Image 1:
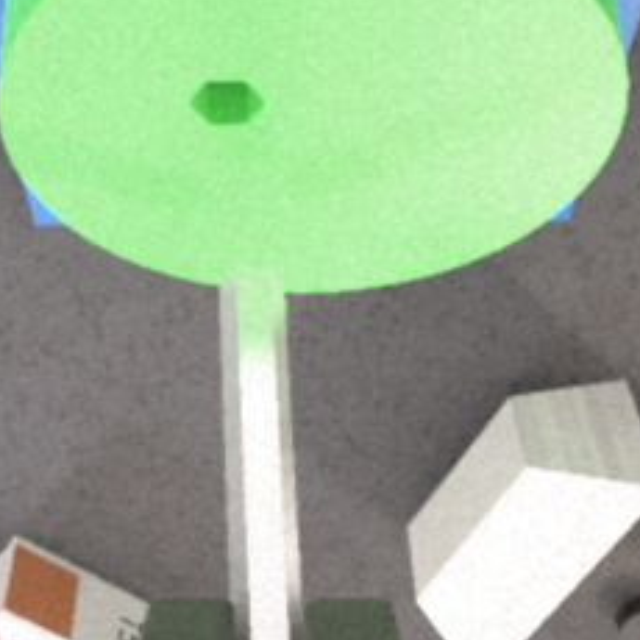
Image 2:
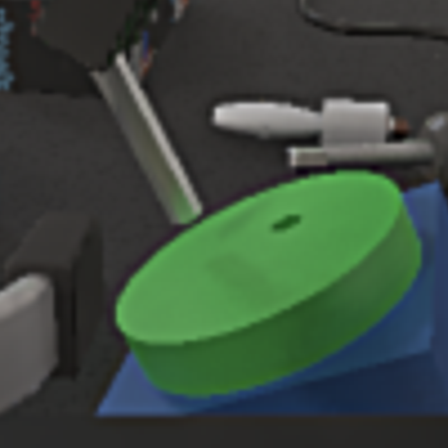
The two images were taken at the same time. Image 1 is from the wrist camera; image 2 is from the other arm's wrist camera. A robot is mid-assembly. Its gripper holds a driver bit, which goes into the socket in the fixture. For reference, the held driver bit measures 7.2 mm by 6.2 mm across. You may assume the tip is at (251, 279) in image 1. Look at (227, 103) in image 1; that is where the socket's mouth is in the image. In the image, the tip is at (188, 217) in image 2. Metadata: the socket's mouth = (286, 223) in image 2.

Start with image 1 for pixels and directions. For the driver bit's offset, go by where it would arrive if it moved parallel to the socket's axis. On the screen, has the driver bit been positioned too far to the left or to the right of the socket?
It has been positioned too far to the right.
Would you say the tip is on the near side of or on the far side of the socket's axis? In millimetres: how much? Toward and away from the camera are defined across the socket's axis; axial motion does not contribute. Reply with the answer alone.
Far side, 19.2 mm
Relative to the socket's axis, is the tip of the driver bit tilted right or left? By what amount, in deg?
Left, 2 degrees
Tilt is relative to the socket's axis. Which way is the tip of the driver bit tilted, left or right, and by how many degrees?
Left, 2 degrees
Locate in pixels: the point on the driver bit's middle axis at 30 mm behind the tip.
(262, 534)
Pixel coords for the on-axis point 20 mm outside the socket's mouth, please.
(226, 276)
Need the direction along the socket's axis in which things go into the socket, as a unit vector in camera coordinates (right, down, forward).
[-0.01, -0.92, 0.39]
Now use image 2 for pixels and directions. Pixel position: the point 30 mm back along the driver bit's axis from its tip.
(124, 97)
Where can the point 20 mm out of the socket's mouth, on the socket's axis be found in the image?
(249, 141)
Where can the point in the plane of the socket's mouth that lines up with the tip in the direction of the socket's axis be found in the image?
(205, 252)
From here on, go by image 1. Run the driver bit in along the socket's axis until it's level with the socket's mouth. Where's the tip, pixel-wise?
(250, 211)
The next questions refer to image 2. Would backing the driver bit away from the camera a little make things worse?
Yes
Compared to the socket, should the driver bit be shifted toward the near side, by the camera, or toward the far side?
Toward the near side, 5.3 mm.
